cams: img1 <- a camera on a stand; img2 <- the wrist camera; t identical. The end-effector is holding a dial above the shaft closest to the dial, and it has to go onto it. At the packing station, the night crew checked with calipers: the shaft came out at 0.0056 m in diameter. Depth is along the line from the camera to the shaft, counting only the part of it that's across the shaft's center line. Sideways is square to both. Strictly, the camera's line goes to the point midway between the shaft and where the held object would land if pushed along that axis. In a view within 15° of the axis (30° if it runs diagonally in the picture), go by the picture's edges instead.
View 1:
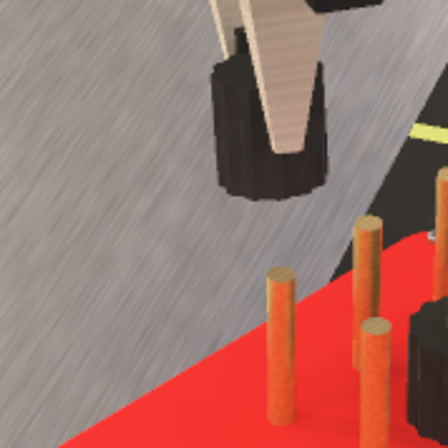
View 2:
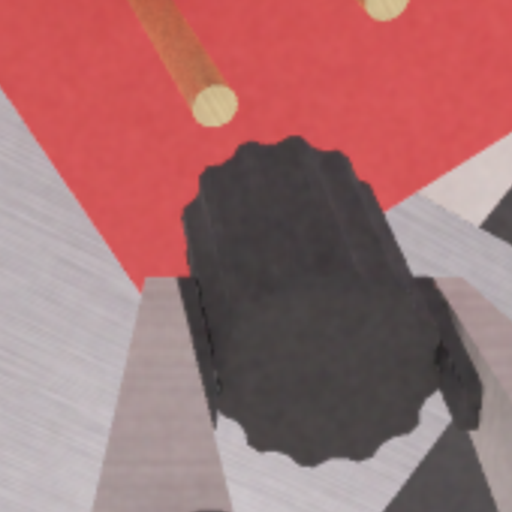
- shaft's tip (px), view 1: (281, 274)
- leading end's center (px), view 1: (273, 178)
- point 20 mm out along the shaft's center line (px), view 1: (280, 187)
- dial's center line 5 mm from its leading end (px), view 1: (271, 154)
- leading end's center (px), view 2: (279, 223)
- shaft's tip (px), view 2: (215, 106)
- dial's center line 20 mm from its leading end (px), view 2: (322, 354)
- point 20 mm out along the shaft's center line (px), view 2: (272, 198)
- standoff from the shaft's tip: 22.4 mm
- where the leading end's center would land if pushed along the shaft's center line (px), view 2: (214, 117)
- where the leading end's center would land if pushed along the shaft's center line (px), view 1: (274, 275)
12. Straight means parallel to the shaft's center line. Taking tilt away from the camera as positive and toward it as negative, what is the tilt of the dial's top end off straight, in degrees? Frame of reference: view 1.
+9°
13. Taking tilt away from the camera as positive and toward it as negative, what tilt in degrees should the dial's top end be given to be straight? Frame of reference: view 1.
-9°
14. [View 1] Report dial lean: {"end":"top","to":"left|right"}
{"end":"top","to":"left"}
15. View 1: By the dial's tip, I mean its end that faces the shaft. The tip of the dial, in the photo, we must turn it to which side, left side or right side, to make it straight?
left
